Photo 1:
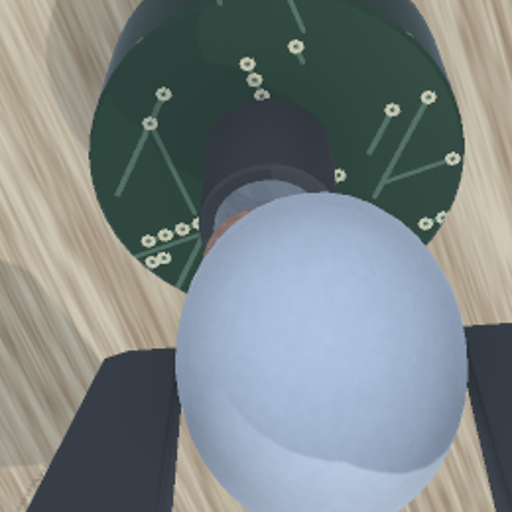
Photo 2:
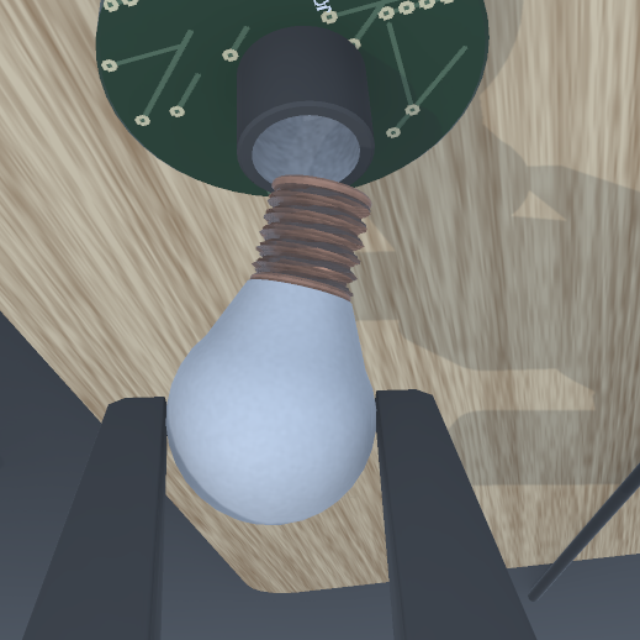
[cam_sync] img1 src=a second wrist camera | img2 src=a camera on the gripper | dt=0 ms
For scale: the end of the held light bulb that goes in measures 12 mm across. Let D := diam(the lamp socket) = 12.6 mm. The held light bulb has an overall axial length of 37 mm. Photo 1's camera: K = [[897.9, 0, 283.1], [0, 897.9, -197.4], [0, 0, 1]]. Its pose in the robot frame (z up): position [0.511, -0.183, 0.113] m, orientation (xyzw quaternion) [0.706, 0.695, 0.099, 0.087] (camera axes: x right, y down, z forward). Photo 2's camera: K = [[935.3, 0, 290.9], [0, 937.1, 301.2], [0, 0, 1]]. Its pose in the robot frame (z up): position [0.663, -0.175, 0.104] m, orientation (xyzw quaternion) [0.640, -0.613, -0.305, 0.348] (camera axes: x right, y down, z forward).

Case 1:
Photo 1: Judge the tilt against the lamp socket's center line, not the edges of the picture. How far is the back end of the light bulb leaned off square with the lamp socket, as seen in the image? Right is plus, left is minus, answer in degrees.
12°

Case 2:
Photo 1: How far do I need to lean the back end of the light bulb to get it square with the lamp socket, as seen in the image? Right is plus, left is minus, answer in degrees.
-12°

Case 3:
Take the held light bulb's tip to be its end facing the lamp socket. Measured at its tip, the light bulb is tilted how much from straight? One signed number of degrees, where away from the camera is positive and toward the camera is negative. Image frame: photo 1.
+29°

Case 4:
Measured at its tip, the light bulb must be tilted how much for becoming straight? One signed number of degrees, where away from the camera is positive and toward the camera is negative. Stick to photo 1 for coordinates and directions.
-29°

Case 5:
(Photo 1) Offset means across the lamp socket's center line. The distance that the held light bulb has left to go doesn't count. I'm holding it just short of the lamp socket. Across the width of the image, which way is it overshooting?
To the left.

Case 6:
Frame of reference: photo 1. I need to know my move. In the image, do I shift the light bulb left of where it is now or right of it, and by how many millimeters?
Right of it, 1.6 mm

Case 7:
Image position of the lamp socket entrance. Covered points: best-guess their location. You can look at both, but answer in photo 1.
(269, 227)

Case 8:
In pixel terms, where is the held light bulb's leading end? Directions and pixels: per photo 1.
(254, 265)

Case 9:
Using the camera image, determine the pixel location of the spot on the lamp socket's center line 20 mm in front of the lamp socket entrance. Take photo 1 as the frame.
(270, 384)

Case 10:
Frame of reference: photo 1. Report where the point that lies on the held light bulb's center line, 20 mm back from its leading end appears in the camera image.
(301, 325)

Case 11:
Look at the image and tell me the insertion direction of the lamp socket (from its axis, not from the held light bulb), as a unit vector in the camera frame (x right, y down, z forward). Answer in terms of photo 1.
[-0.02, -0.26, 0.97]

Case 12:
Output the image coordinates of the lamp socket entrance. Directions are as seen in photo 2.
(305, 154)

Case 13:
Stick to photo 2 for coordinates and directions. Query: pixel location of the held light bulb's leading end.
(322, 190)

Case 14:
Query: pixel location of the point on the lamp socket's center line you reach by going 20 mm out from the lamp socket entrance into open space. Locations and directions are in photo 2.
(314, 295)

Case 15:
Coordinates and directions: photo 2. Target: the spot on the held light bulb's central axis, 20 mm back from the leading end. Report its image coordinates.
(283, 363)

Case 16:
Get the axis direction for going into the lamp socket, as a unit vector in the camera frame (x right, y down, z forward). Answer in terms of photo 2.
[-0.04, -0.82, 0.57]

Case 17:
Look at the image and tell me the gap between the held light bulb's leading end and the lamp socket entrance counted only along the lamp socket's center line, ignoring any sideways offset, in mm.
5.5

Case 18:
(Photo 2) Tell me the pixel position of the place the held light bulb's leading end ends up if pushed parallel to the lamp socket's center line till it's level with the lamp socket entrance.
(319, 154)

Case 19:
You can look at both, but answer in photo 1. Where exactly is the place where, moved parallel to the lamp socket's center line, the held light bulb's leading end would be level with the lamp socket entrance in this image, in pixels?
(255, 228)

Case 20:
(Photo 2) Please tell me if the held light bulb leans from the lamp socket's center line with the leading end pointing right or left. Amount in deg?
16° right

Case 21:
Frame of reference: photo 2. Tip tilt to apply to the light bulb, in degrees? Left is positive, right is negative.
+16°
